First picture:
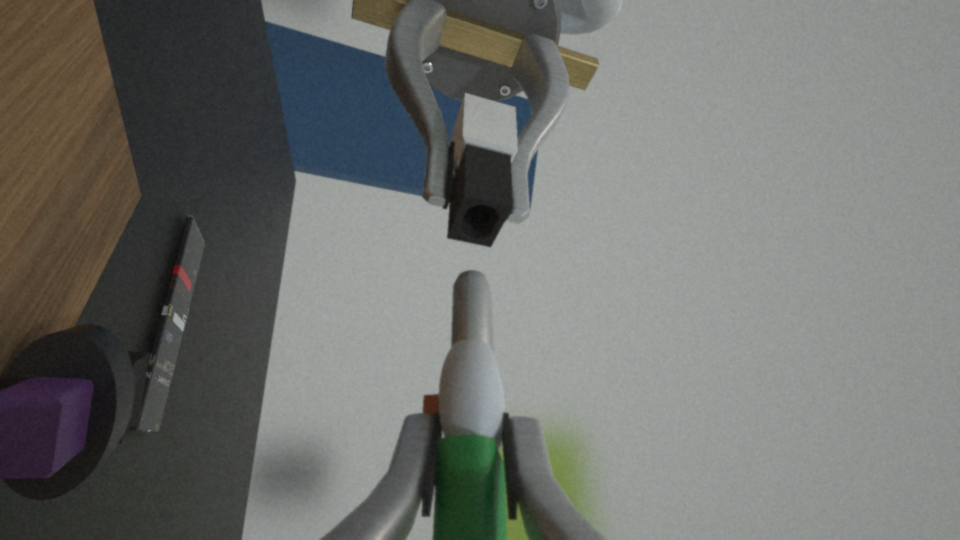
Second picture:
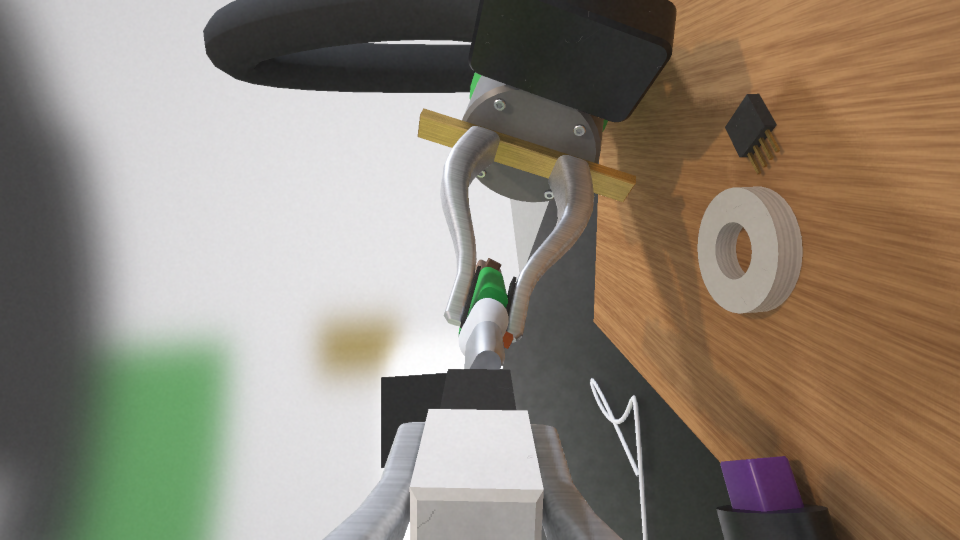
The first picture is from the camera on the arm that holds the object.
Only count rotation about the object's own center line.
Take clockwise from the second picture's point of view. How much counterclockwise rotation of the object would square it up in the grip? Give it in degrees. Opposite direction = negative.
10.2
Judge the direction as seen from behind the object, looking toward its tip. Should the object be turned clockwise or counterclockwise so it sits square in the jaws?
Clockwise
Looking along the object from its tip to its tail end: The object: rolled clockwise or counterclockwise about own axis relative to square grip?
Clockwise
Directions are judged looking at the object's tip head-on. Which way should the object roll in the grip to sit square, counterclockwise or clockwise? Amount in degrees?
Counterclockwise, 10.2°
